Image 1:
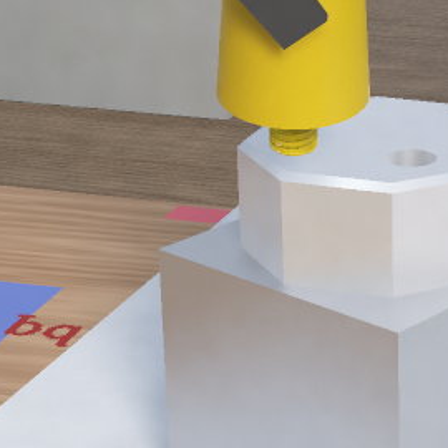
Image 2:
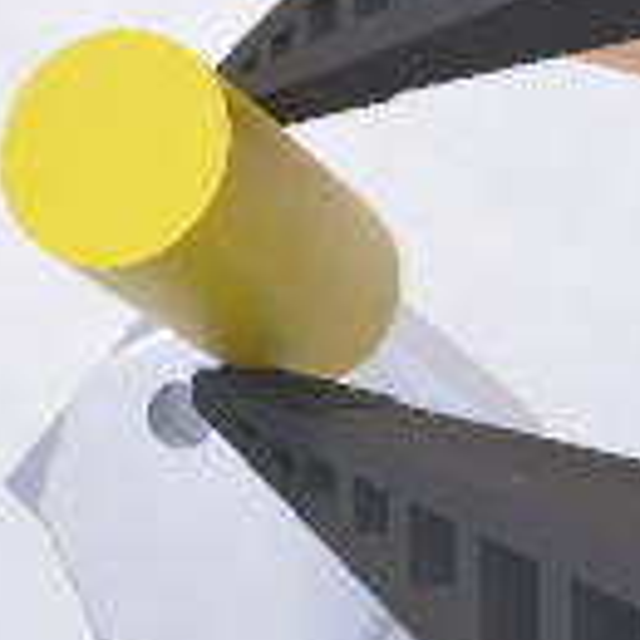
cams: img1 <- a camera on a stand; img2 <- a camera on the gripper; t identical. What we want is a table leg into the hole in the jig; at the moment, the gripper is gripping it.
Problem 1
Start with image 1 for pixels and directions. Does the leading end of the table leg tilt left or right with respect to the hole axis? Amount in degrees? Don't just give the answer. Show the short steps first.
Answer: Leading end at (293, 144)
20 mm back along its center line: (293, 58)
If it were straight, that would be at (290, 50)
The difference has a component of 3.6 px right
At about 5.09 px/mm, that's 3.6 / 5.09 = 0.7 mm
Its back end leans asin(0.7 / 20) = 2° that way, so its leading end points left
Answer: Left, 2 degrees
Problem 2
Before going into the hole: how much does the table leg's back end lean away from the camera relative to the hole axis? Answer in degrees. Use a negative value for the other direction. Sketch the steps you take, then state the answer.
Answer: If it were straight, the table leg would be seen about 71° from end-on
It's seen about 59° from end-on
Its back end leans 71 - 59 = 12° closer to the camera, so its leading end points farther from the camera
Answer: -12
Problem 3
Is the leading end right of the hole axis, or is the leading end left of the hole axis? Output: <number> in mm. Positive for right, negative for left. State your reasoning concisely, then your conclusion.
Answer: Leading end at (293, 144), hole at (411, 158)
Gap along the axis ≈ 9.9 mm
Pushed straight in, it lands at (294, 190)
Its miss has a component of 116.9 px left
Scale that way ≈ 4.76 px/mm
Offset = 116.9 / 4.76 = 24.6 mm
Answer: -24.6
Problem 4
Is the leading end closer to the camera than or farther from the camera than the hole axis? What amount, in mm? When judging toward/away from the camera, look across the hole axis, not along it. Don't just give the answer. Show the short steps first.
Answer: Image 1: leading end at (293, 144), hole at (411, 158)
Image 2: leading end at (312, 295), hole at (180, 415)
Let g be the gap along the axis, d the offset away from image 1's camera, and s the offset to the right in image 1
s ≈ -24.6 mm
In image 1 it looks 2.8 mm out along the axis: 0.94 g + 0.33 d + 0.01 s = 2.8
In image 2 it looks -7.6 mm across the axis (down is positive): 0.91 d - 0.4 s = -7.6
Solving: g = 10.0 mm, d = -19.2 mm
Answer: Closer, 19.2 mm
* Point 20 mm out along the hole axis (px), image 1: (410, 70)
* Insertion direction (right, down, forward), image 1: [-0.05, 0.94, 0.34]
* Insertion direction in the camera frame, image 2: [0.28, 0.00, 0.96]
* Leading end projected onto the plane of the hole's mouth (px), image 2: (324, 293)
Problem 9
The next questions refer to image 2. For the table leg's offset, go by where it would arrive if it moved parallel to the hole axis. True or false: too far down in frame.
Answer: False
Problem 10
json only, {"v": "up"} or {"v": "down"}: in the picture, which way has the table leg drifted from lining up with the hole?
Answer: {"v": "up"}
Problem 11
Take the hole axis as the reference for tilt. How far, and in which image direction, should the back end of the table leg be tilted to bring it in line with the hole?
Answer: 3° to the right
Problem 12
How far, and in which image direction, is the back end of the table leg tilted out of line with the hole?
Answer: 3° to the left
